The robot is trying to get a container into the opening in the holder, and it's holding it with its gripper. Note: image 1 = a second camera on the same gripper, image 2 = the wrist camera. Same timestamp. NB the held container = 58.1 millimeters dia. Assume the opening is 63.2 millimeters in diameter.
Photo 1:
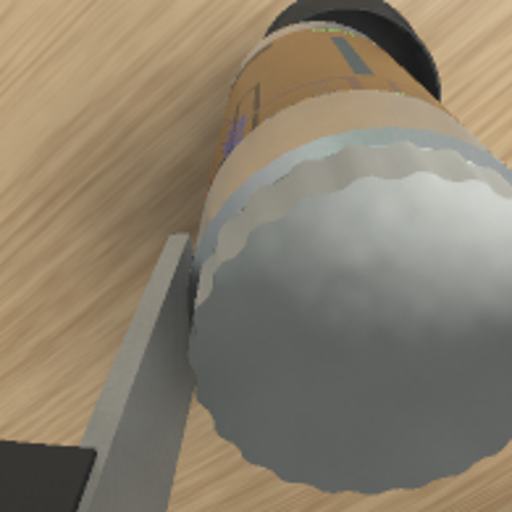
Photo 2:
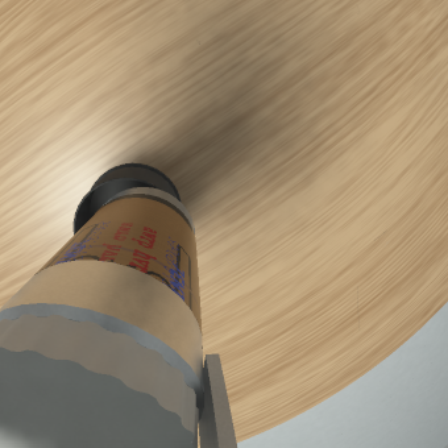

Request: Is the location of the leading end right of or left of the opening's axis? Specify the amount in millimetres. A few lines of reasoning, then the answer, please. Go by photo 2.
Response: Leading end at (144, 235), opening at (126, 231)
Gap along the axis ≈ 3.9 mm
Pushed straight in, it lands at (144, 232)
Its miss has a component of 17.6 px right
Scale that way ≈ 1.7 px/mm
Offset = 17.6 / 1.7 = 10.4 mm
Final answer: right, 10.4 mm
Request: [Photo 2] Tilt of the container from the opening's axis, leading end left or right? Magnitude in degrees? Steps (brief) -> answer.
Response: Leading end at (144, 235)
50 mm back along its center line: (130, 274)
If it were straight, that would be at (137, 275)
The difference has a component of 7.8 px left
At about 2.33 px/mm, that's 7.8 / 2.33 = 3.3 mm
Its rear end leans asin(3.3 / 50) = 4° that way, so its leading end points right
Final answer: right, 4°
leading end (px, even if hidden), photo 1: (315, 107)
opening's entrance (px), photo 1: (346, 102)
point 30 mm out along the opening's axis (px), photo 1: (352, 127)
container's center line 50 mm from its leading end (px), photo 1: (331, 157)
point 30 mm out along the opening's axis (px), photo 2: (120, 251)
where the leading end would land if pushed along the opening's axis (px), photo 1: (315, 104)
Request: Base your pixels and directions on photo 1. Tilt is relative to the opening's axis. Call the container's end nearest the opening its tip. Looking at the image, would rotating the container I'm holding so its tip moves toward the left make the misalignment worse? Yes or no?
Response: Yes
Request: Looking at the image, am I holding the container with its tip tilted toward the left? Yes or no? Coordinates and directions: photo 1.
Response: Yes
